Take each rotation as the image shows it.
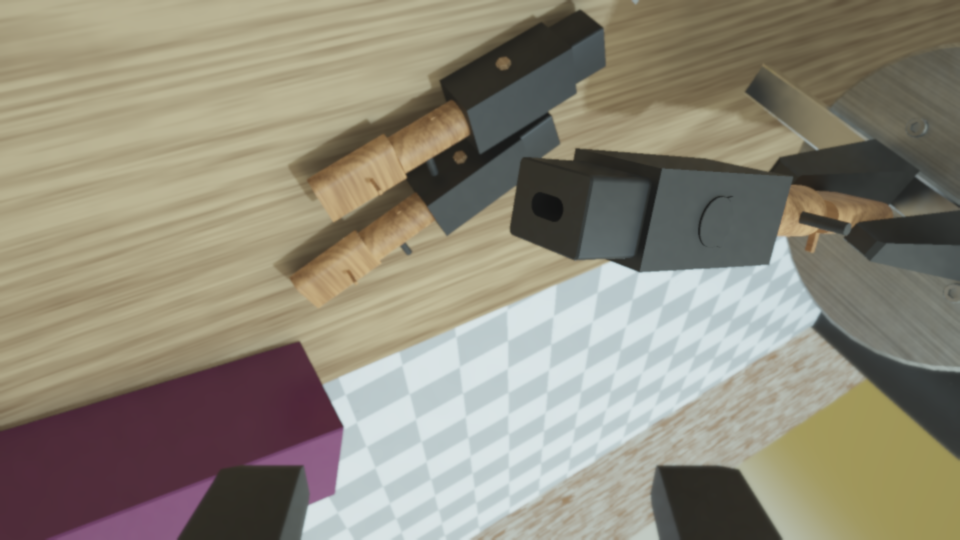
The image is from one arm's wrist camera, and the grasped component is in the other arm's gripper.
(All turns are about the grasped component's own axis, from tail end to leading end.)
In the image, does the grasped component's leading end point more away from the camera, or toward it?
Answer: toward

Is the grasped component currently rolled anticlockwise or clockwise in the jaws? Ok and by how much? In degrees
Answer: anticlockwise, 25°
